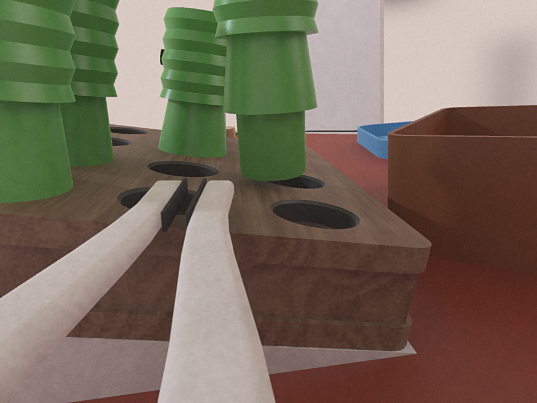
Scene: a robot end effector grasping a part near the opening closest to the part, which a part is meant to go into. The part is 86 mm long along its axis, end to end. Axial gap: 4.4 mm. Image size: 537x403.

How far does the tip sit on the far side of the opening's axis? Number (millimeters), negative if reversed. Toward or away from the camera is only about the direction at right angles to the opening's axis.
-12.0

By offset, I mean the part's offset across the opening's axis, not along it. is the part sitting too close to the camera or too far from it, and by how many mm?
too close to the camera, 12.0 mm

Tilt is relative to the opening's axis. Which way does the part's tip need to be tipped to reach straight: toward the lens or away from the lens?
Toward the lens, by 4°.

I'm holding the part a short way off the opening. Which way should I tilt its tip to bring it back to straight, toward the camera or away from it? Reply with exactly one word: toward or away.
toward

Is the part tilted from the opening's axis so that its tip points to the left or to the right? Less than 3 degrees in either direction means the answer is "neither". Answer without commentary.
Right

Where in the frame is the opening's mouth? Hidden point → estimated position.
(292,179)

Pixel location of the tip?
(273,172)

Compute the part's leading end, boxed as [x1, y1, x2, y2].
[242, 164, 304, 180]

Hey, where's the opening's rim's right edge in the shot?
(323,183)

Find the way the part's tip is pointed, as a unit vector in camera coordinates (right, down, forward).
[0.05, 0.95, 0.32]

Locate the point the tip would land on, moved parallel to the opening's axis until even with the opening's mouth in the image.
(271,183)

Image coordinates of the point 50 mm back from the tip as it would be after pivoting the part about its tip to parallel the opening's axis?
(292,29)
